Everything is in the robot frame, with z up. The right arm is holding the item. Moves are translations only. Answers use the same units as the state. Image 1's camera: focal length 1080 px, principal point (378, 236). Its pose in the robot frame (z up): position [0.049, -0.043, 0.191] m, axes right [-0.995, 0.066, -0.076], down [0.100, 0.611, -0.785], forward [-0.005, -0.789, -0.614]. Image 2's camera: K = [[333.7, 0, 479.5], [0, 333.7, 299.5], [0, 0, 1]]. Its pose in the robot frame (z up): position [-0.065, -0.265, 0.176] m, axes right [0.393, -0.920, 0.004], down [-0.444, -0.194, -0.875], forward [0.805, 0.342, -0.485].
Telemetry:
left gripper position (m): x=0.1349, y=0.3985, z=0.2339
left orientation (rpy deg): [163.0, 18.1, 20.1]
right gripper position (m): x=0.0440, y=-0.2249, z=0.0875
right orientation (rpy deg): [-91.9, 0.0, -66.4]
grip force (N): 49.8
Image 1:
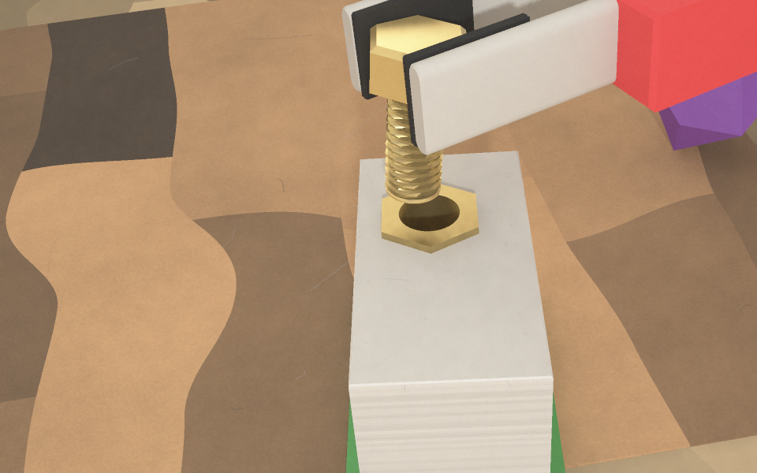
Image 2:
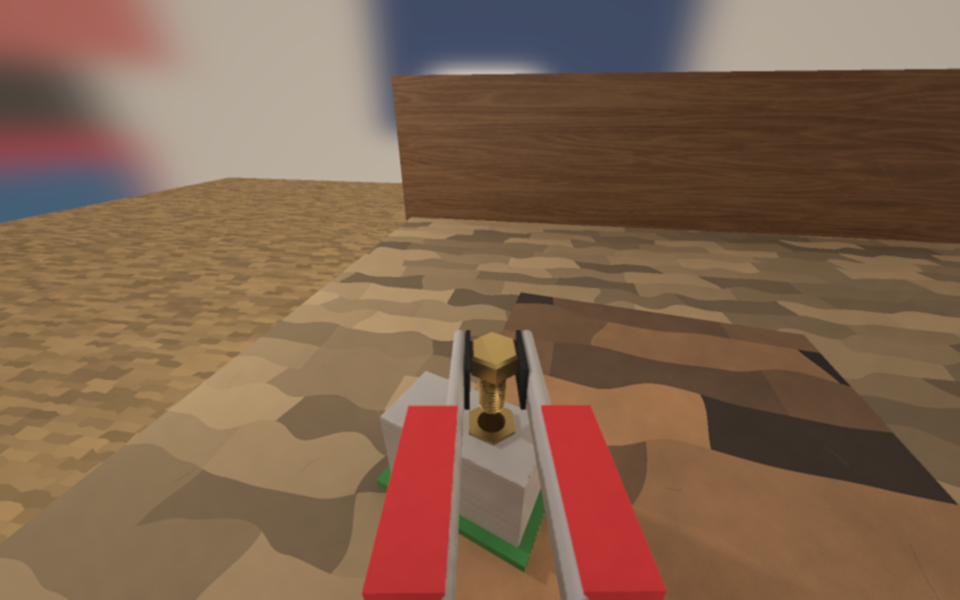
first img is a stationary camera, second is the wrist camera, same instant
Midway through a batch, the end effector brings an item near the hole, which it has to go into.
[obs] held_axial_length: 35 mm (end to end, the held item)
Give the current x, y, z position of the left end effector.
x=0.1349, y=0.3985, z=0.2339
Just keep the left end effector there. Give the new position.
x=0.1349, y=0.3985, z=0.2339
